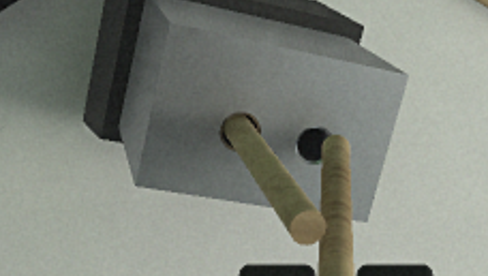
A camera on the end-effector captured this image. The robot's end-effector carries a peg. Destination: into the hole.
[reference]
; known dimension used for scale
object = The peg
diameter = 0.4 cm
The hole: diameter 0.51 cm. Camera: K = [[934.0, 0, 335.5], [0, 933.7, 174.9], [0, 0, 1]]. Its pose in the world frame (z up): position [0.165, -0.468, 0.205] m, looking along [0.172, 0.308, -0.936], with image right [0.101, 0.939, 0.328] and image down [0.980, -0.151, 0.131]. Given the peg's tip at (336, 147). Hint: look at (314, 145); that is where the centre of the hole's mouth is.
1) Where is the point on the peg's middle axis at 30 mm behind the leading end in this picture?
(336, 247)
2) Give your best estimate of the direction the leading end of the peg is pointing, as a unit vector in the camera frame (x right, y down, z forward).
[0.00, -0.42, 0.91]
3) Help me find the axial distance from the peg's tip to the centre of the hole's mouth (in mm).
2 mm
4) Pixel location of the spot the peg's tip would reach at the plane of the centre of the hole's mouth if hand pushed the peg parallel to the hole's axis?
(331, 142)
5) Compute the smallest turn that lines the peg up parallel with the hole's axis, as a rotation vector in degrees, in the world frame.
[-16, -5, 3]
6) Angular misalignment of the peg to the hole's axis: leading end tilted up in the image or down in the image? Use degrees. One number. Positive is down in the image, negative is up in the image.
-5.6
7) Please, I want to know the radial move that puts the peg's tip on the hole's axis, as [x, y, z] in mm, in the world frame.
[0.1, -2.6, -0.2]
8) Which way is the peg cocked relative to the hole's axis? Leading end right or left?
right
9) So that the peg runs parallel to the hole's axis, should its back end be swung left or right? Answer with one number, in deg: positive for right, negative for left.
16.5
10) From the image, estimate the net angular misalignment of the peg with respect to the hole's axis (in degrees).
17.4 degrees
